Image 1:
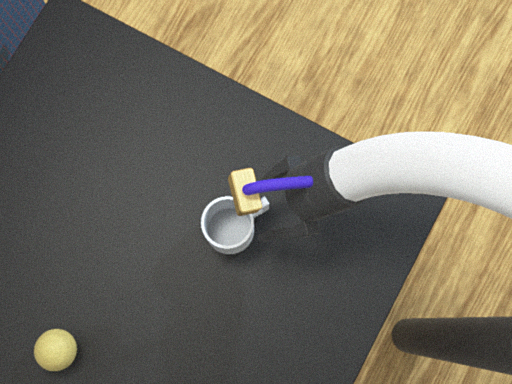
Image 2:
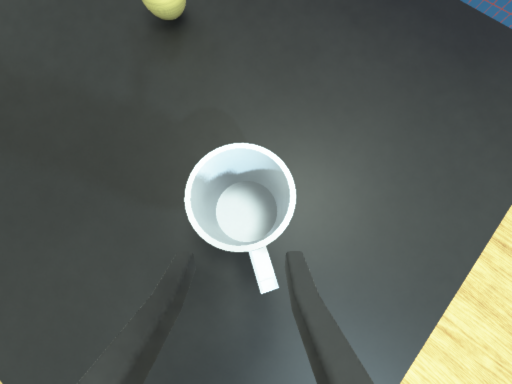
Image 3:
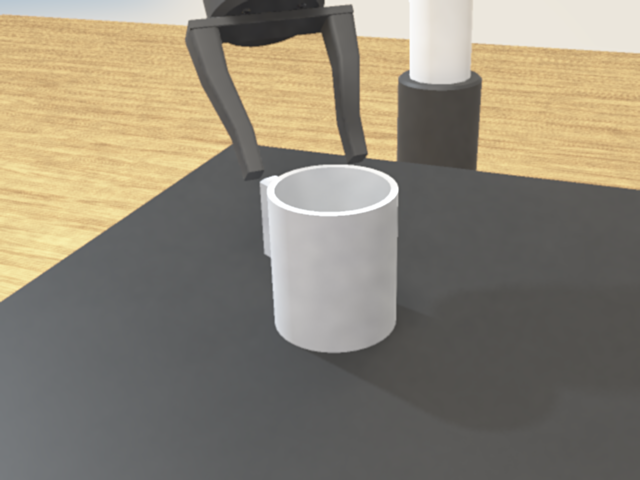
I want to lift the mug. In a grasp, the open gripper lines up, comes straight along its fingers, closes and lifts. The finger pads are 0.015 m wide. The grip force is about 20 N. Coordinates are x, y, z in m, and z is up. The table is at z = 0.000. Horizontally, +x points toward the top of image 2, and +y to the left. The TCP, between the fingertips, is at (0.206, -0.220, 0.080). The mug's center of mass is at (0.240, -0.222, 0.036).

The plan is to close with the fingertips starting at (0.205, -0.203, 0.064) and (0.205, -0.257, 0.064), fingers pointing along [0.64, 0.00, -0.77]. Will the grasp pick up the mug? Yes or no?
Yes
